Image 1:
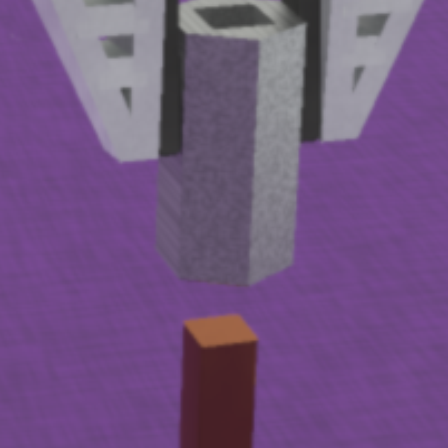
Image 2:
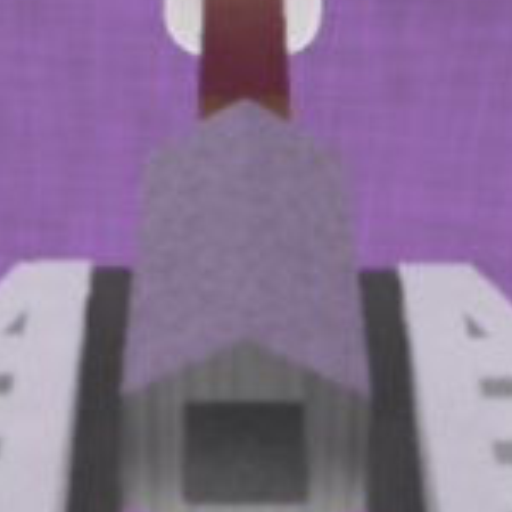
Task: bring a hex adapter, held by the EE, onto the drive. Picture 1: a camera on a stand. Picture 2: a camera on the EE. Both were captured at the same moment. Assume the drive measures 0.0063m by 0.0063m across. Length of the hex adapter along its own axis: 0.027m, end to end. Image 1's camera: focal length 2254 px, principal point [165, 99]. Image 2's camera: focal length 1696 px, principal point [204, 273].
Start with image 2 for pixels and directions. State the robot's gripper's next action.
It's lined up and straight, so slide it straight on.

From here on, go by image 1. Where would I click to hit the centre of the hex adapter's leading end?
[223, 259]

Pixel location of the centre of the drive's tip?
[220, 330]

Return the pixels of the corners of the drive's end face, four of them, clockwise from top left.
[182, 320], [238, 313], [259, 339], [202, 347]

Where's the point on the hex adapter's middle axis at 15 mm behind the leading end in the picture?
[229, 124]

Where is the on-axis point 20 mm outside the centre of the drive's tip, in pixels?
[228, 153]

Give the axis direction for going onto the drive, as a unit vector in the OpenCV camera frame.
[-0.03, 0.93, 0.35]

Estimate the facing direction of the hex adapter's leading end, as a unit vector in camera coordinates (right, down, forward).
[-0.03, 0.93, 0.35]

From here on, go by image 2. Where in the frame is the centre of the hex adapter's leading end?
[243, 197]

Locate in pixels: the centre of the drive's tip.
[243, 138]

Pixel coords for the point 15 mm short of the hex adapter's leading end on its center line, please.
[244, 327]

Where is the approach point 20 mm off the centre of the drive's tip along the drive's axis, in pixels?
[244, 297]

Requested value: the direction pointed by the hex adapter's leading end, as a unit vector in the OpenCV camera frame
[0.02, -0.53, 0.85]

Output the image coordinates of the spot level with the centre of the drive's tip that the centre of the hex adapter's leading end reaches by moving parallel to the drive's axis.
[243, 138]

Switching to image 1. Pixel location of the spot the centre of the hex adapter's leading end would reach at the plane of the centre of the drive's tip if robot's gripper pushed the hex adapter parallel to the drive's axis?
[220, 330]
